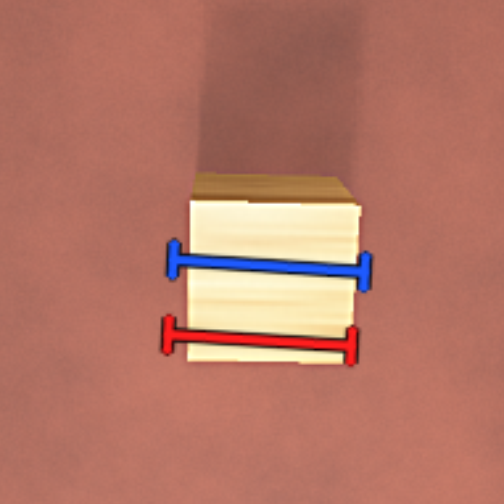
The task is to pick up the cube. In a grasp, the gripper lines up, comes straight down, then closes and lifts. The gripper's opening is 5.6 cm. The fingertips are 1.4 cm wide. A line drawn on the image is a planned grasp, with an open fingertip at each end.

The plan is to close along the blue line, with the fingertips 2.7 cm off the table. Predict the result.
It's held firmly, and lifts cleanly.
